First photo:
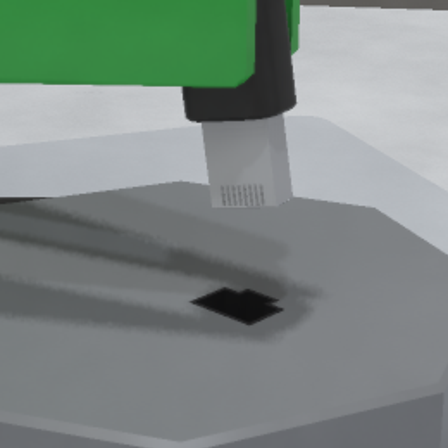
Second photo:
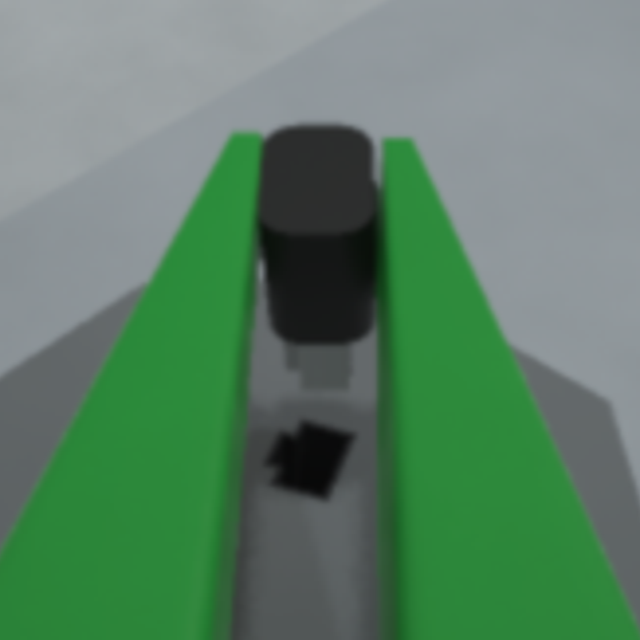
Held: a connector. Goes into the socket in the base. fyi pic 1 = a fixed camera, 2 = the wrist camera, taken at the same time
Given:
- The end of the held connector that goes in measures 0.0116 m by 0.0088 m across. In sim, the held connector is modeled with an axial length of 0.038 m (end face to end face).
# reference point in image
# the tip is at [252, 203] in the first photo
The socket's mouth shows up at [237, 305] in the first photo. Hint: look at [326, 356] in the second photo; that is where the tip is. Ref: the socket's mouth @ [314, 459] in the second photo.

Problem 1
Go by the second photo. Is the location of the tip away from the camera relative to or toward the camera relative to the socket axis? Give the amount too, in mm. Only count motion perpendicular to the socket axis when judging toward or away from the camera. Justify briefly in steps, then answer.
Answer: The second photo: tip at [326, 356], socket at [314, 459]
The first photo: tip at [252, 203], socket at [237, 305]
Let g be the gap along the axis, d the offset away from the second photo's camera, and s the offset to the right in the second photo
s ≈ 1.1 mm
In the second photo it looks 14.4 mm out along the axis: 0.63 g + 0.78 d = 14.4
In the first photo it looks 16.7 mm out along the axis: 0.91 g - 0.18 d - 0.37 s = 16.7
Solving: g = 19.4 mm, d = 2.8 mm
Final answer: Away, 2.8 mm
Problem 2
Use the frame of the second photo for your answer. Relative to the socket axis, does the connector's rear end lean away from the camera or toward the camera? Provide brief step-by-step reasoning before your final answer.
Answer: Tip at [326, 356]
30 mm back along its center line: [319, 221]
If it were straight, that would be at [334, 189]
The difference has a component of 29.2 px toward the camera
At about 5.27 px/mm, that's 29.2 / 5.27 = 5.5 mm
Its rear end leans asin(5.5 / 30) = 11° that way, so its tip points away from the camera
Final answer: Toward
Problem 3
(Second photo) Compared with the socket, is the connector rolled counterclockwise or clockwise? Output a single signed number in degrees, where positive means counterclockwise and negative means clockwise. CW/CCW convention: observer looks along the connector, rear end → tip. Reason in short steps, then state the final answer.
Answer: Across its tip, its midline runs from [294, 356] to [358, 356]
Matched to the socket, that would run from [296, 348] to [357, 364]
So it's rolled about 17° counterclockwise
Final answer: +17
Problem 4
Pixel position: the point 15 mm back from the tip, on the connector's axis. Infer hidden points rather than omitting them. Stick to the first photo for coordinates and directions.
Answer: [241, 113]
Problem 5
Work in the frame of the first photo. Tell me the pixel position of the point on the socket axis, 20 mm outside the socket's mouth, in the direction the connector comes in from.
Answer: [239, 194]
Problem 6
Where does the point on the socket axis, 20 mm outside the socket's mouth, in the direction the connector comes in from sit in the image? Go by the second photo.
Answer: [318, 368]
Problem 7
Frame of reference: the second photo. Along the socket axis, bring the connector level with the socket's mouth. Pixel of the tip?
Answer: [322, 444]
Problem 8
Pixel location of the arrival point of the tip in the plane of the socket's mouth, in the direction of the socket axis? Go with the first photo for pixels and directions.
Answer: [250, 311]
